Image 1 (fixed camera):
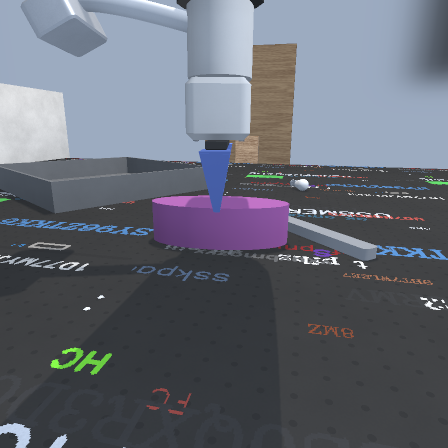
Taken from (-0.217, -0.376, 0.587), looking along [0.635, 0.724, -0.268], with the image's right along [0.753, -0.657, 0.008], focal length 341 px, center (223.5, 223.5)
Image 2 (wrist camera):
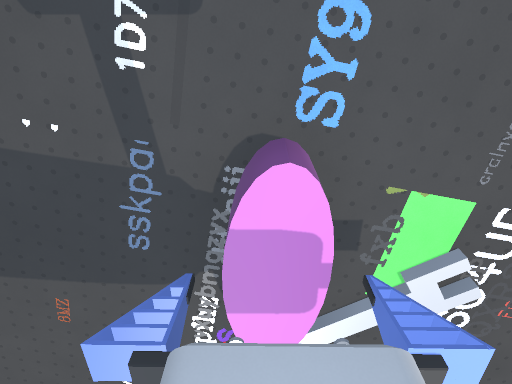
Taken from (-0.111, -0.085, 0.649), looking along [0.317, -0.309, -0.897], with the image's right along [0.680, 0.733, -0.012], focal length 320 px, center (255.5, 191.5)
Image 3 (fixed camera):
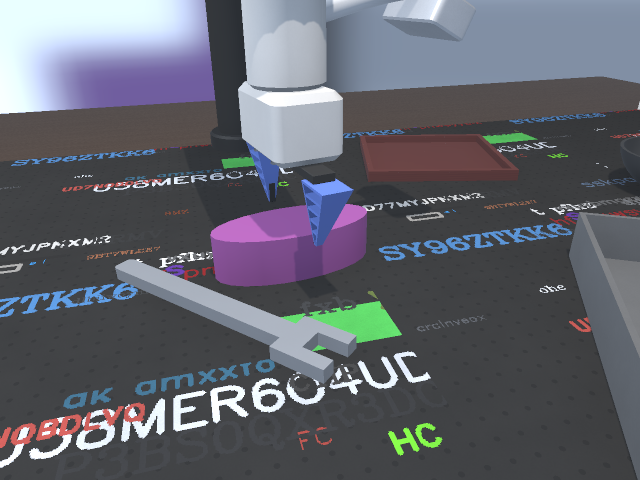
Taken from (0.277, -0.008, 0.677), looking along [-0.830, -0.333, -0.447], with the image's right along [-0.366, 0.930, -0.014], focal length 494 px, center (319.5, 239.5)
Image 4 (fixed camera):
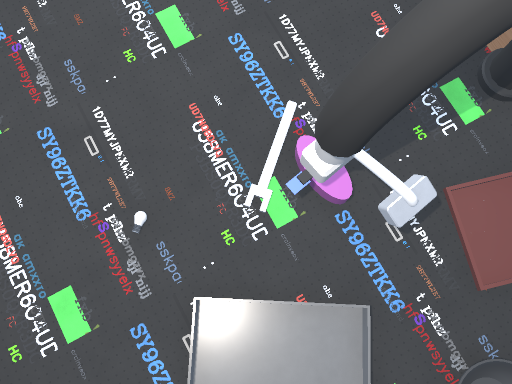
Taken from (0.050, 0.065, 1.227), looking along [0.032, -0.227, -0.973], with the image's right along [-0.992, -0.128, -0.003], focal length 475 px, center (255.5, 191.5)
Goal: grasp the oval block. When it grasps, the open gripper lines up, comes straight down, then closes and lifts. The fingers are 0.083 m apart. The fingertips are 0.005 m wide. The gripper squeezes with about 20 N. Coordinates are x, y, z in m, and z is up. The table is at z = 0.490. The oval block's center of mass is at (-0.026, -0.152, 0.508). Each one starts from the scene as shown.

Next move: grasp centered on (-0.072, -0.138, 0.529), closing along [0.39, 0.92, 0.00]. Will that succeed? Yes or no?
No

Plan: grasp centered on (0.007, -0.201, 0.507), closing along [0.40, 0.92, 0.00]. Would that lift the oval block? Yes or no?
No

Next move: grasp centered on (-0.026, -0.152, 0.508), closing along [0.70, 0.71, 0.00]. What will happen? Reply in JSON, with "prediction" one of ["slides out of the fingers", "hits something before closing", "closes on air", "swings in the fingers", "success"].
{"prediction": "success"}
